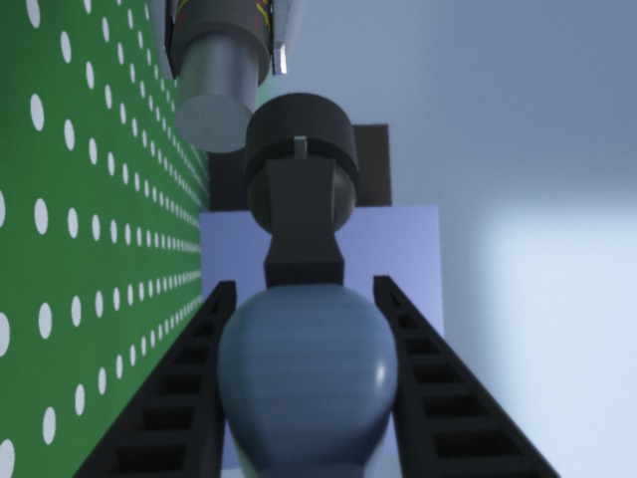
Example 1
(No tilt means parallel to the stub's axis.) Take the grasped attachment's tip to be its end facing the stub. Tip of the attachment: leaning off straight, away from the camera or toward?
Away
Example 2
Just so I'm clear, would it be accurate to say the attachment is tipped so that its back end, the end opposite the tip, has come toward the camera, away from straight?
Yes
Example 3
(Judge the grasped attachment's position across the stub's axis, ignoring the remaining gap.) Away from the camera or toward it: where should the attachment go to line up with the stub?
Away from it
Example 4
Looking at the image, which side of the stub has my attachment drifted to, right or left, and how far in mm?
Right, 23 mm
